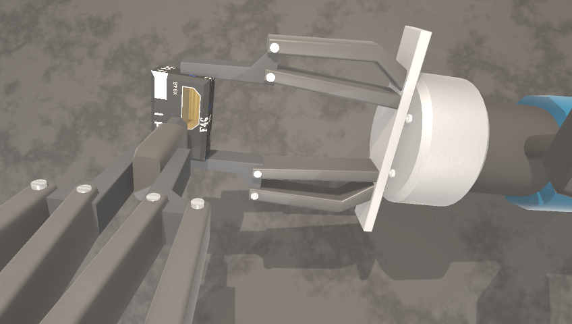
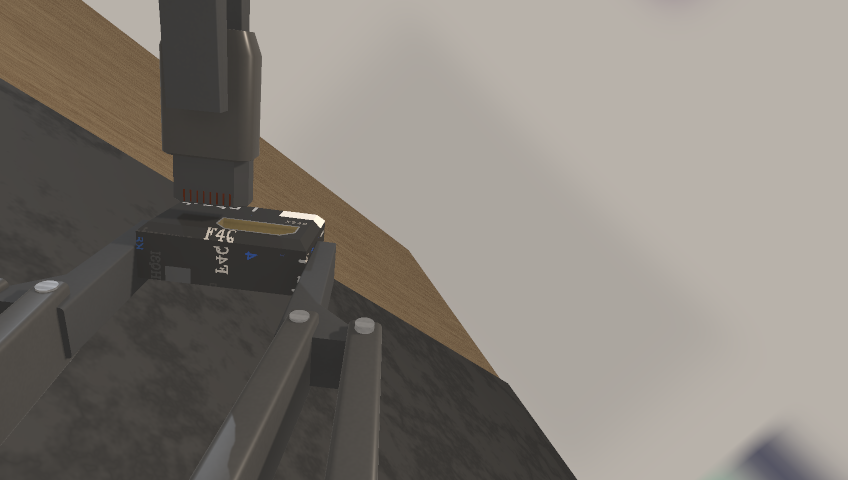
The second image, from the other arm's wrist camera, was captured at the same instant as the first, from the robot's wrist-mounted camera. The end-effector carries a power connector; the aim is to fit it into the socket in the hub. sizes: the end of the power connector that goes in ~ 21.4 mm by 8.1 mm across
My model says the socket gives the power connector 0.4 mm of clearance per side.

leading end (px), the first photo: [179, 136]
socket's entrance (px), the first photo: [190, 108]
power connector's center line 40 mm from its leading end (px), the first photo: [153, 170]
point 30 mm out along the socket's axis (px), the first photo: [173, 128]
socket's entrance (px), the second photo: [256, 227]
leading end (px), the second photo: [212, 201]
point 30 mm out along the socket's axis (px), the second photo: [260, 122]
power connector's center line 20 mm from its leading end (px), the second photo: [212, 133]
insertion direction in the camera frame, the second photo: [-0.13, 0.94, 0.32]
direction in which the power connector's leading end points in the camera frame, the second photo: [-0.12, 0.94, 0.32]
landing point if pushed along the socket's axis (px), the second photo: [211, 216]
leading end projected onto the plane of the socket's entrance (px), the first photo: [182, 133]
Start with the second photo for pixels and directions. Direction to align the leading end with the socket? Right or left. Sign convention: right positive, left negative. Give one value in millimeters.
12.5
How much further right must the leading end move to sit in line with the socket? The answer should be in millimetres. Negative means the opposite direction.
12.5
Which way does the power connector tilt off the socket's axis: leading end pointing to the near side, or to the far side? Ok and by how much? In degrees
near side, 0.1°
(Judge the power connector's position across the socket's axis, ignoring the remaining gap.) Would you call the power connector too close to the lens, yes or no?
No
